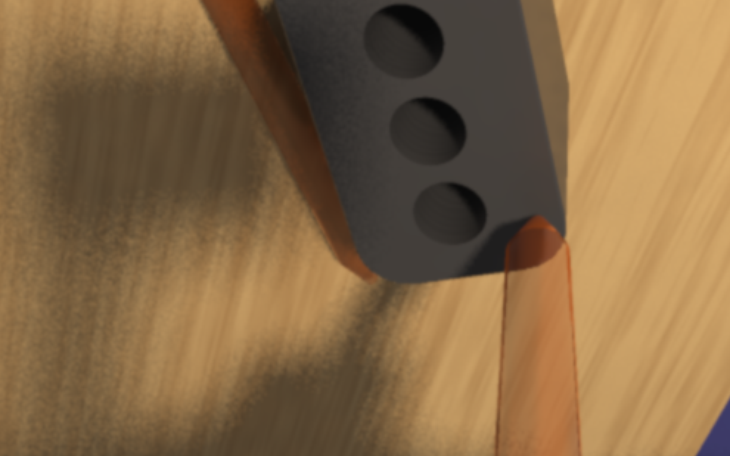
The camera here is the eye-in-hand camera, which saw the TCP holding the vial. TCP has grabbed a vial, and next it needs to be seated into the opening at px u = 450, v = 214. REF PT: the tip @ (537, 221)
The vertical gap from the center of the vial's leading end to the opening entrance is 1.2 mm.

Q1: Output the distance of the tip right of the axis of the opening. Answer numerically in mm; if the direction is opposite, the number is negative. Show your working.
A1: Tip at (537, 221), opening at (450, 214)
Gap along the axis ≈ 1.2 mm
Pushed straight in, it lands at (538, 218)
Its miss has a component of 87.7 px right
Scale that way ≈ 5.89 px/mm
Offset = 87.7 / 5.89 = 14.9 mm
Answer: 14.9

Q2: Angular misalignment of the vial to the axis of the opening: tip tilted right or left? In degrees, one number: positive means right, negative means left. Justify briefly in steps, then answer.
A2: Tip at (537, 221)
30 mm back along its center line: (537, 347)
If it were straight, that would be at (528, 347)
The difference has a component of 9.1 px right
At about 7.36 px/mm, that's 9.1 / 7.36 = 1.2 mm
Its back end leans asin(1.2 / 30) = 2° that way, so its tip points left
Answer: -2

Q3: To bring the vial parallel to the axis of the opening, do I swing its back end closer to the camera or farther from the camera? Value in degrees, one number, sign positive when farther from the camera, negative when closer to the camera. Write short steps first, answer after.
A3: If it were straight, the vial would be seen about 34° from end-on
It's seen about 34° from end-on
Its back end leans 34 - 34 = 0°
Answer: 0
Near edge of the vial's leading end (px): (539, 215)
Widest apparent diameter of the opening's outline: 74 px
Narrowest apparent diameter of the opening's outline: 62 px
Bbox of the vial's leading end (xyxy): [530, 215, 545, 228]
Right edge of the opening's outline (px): (486, 219)
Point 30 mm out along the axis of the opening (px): (419, 336)
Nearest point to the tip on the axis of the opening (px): (449, 217)
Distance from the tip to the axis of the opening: 15.0 mm
